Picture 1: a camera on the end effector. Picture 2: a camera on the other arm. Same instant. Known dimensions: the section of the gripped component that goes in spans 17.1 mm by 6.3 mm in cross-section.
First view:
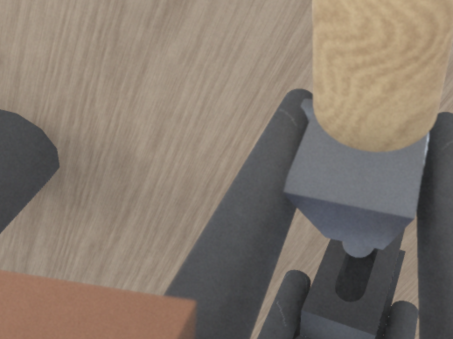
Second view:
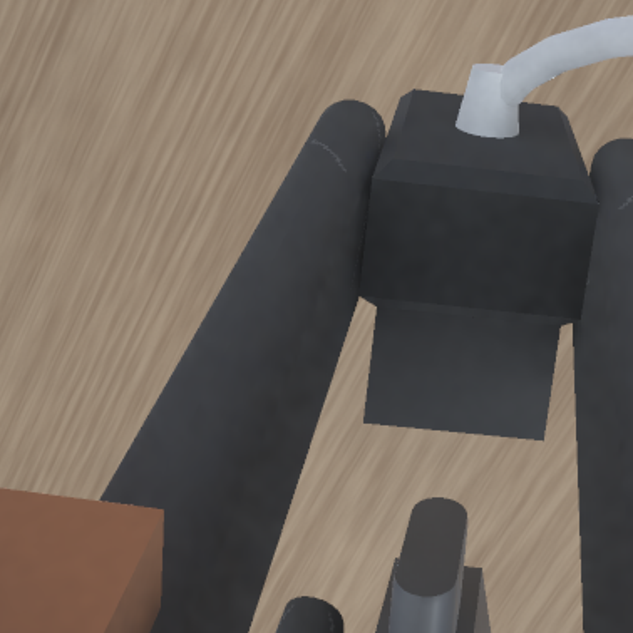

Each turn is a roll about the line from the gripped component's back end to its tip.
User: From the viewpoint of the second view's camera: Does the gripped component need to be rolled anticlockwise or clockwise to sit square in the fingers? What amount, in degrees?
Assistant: Clockwise, 5°
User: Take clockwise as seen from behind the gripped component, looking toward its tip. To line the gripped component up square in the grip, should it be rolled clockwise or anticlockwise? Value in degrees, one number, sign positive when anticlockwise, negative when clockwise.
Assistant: 5
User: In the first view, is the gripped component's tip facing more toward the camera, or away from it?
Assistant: Away
